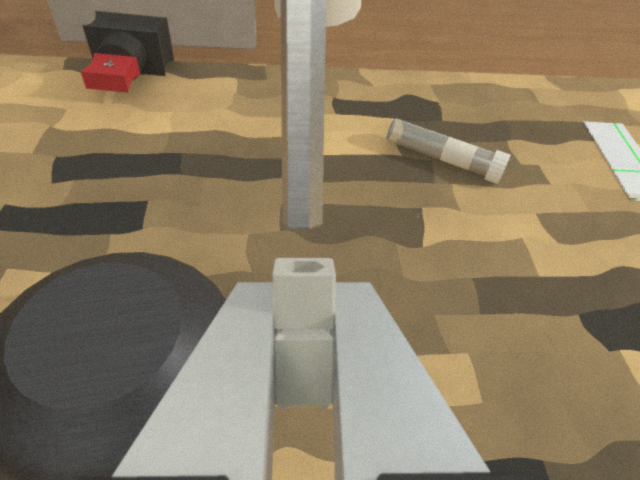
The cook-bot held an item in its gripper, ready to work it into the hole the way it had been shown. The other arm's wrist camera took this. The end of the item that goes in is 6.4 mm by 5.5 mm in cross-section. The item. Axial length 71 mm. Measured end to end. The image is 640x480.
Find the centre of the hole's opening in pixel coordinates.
(304, 266)
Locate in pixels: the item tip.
(302, 224)
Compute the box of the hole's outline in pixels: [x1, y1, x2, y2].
[284, 260, 324, 272]
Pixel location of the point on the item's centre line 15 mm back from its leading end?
(302, 126)
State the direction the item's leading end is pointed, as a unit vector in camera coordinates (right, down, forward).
[-0.01, 0.96, 0.29]
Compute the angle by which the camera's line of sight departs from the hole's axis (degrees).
71
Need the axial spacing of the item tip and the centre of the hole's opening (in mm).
6.4
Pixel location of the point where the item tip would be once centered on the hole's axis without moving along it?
(304, 226)
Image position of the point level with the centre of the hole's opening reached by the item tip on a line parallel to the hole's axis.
(302, 263)
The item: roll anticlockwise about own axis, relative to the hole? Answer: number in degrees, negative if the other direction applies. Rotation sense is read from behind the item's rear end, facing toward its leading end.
-12
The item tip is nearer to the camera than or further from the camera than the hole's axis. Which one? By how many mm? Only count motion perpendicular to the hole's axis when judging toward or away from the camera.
1.3 mm further
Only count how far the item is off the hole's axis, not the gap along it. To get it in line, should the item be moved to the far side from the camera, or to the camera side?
To the camera side, 1.3 mm.
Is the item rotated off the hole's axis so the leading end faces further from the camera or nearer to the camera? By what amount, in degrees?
1 degree further
